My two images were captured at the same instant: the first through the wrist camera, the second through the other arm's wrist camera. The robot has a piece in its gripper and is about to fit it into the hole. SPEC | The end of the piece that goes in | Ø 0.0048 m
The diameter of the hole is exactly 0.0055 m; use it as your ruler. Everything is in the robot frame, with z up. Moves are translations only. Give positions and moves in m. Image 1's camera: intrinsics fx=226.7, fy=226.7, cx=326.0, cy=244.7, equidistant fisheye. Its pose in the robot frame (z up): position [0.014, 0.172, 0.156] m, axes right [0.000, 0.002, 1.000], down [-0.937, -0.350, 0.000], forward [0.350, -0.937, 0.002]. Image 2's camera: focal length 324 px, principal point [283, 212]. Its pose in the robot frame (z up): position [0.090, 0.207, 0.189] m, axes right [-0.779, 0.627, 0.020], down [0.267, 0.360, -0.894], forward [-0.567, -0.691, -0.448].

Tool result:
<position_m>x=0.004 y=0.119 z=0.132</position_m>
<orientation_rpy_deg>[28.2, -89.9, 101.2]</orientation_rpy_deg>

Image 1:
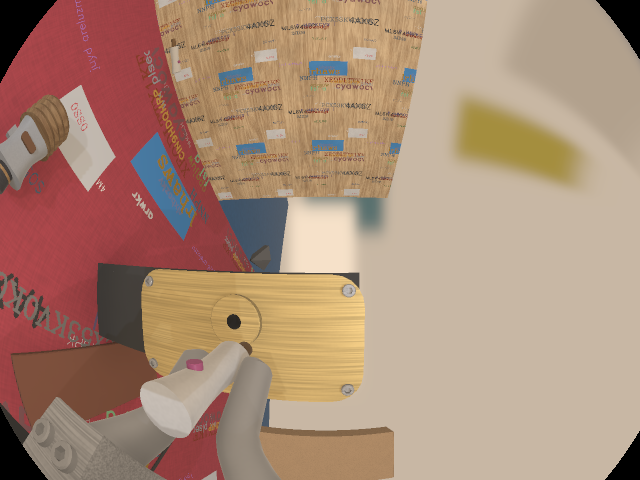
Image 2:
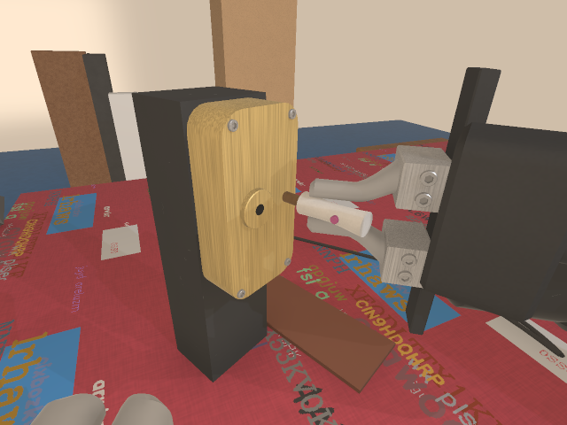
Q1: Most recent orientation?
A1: [28.2, -89.9, 101.2]
